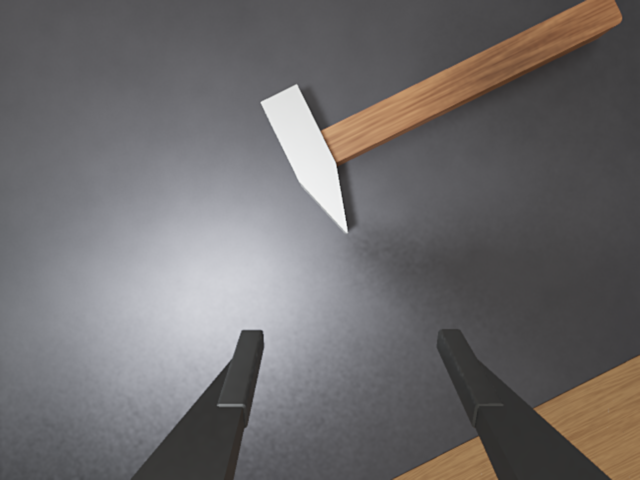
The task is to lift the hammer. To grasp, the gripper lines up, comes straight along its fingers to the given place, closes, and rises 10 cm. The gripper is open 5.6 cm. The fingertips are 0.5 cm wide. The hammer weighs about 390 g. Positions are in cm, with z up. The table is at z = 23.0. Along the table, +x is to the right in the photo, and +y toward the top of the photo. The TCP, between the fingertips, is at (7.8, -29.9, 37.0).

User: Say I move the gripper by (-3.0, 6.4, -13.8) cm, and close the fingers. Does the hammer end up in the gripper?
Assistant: No.

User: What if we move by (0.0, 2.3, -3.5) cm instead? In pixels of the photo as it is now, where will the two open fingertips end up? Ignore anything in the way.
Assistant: (275, 261) and (412, 261)

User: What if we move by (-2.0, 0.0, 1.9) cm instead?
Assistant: (184, 355) and (386, 355)

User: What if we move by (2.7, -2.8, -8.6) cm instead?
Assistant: (337, 349) and (441, 349)

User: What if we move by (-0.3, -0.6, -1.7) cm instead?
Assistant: (262, 344) and (415, 344)
